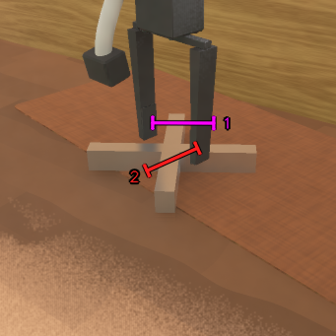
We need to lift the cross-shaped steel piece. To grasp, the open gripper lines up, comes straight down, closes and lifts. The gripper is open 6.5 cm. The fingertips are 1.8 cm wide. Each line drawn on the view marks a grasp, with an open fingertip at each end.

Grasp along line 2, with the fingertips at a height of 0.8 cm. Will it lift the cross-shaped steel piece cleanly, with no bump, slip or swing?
Yes
